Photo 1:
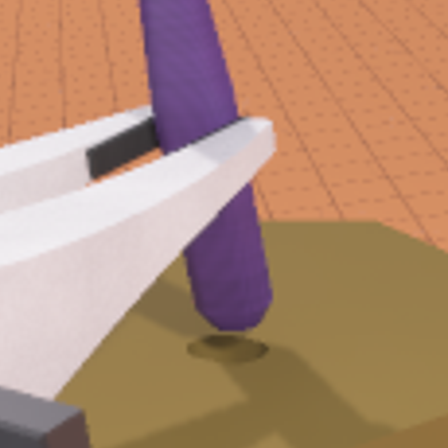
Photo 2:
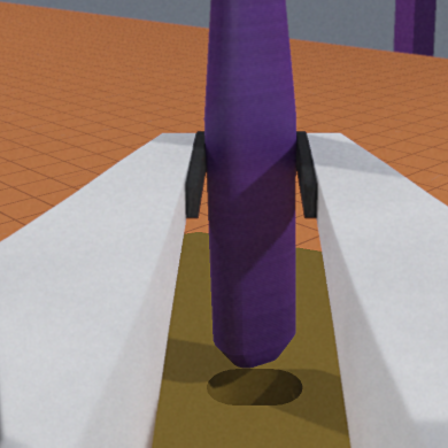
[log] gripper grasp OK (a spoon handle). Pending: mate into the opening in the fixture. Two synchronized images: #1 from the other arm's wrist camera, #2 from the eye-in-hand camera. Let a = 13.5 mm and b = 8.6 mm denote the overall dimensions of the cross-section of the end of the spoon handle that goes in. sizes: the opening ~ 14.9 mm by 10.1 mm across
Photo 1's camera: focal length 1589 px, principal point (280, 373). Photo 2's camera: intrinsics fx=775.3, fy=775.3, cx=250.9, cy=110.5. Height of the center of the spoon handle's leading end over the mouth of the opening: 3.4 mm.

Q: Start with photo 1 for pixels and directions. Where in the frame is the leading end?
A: (238, 323)
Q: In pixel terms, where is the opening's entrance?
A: (227, 348)
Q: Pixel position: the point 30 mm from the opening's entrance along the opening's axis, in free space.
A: (208, 178)
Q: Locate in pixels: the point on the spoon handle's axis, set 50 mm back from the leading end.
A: (180, 37)
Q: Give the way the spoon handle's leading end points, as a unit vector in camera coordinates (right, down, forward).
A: [0.17, 0.86, 0.48]
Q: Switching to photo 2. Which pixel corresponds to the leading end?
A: (255, 355)
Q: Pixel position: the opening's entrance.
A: (254, 386)
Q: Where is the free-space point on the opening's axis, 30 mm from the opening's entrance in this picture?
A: (254, 203)
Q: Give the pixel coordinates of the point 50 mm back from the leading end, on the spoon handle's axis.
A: (249, 49)
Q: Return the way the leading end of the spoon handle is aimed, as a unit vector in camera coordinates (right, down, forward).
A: [0.02, 0.94, 0.33]
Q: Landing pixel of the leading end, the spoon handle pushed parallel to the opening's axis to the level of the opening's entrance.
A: (255, 374)
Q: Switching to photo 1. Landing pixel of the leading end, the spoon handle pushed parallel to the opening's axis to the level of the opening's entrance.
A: (240, 341)
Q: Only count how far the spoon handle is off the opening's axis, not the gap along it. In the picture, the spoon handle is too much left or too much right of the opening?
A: Too much right
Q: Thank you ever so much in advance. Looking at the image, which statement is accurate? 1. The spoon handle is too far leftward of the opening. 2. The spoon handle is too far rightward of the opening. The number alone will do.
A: 2
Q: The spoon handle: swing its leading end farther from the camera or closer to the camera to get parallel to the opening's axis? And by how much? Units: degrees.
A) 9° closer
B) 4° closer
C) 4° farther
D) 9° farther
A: B
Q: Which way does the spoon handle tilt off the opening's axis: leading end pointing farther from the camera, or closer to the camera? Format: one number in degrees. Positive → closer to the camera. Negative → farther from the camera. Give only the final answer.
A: -4
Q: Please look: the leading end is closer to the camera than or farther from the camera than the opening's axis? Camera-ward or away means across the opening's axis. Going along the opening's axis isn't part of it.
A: Farther
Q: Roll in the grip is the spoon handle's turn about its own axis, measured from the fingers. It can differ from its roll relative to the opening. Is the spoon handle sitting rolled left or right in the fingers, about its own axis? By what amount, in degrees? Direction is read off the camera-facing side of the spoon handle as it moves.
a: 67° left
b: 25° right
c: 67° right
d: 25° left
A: b
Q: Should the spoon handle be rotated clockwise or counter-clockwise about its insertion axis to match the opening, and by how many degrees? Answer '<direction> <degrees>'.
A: clockwise 25
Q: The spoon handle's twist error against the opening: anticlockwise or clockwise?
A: The twist error is anticlockwise.
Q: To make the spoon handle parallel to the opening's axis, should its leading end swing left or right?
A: Left
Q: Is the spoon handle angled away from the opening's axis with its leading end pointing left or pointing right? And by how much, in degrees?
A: Right, 5°
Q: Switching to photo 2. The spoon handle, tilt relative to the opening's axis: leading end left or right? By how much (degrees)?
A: Right, 1°
